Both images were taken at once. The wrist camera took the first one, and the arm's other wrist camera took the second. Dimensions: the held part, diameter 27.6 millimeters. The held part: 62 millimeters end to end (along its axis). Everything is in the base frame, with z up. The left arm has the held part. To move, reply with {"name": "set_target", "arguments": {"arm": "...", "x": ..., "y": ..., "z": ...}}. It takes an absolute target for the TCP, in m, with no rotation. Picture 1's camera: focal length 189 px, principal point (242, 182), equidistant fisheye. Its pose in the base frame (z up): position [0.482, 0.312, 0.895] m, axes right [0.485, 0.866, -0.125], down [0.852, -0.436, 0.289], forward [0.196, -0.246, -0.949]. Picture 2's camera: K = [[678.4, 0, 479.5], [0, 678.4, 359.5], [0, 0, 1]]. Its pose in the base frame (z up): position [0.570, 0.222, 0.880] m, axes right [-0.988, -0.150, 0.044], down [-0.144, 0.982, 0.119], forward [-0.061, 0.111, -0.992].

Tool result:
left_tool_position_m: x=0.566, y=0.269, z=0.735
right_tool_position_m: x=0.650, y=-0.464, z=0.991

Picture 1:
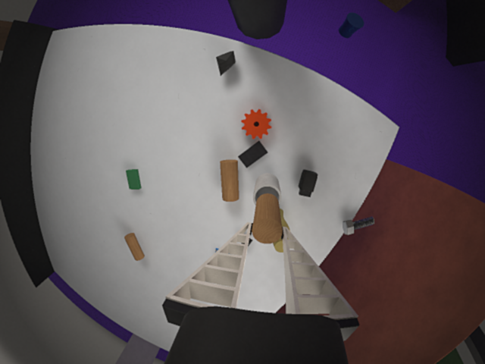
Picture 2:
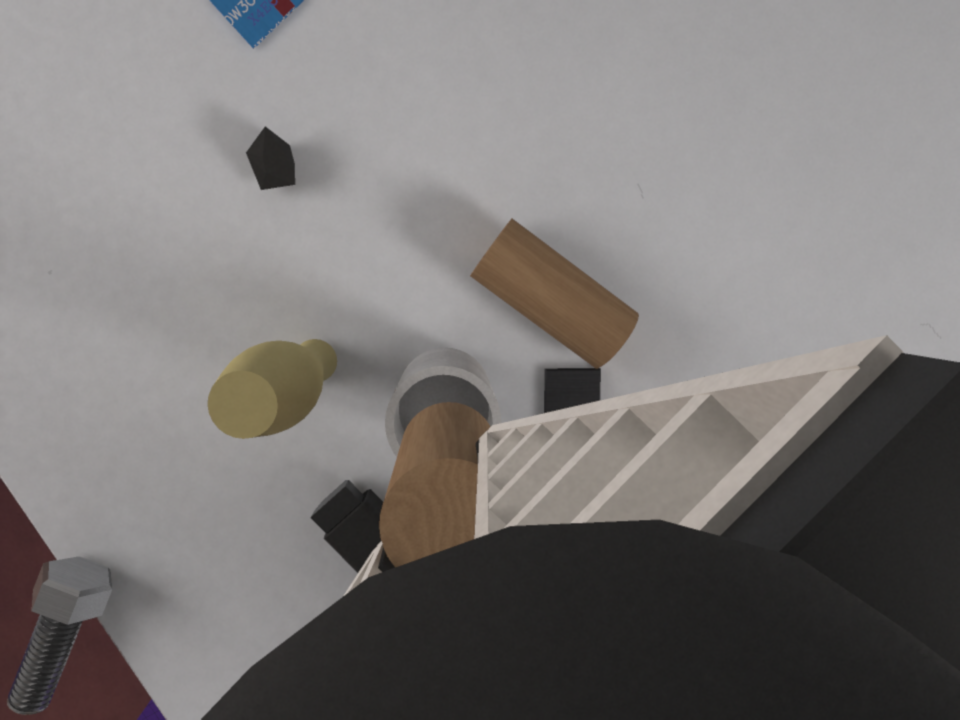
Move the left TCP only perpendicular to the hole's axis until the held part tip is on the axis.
{"name": "set_target", "arguments": {"arm": "left", "x": 0.568, "y": 0.268, "z": 0.735}}
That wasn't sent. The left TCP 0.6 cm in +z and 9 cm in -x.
{"name": "set_target", "arguments": {"arm": "left", "x": 0.476, "y": 0.269, "z": 0.741}}
